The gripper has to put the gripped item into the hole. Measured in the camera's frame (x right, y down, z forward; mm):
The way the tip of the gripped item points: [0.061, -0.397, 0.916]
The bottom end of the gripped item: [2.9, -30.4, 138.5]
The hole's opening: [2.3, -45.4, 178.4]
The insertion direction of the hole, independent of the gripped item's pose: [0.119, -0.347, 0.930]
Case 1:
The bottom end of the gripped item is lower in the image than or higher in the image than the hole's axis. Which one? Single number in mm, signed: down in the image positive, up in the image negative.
0

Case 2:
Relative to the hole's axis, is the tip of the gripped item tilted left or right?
left

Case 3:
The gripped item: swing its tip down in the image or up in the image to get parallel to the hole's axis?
down

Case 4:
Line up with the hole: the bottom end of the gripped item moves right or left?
left
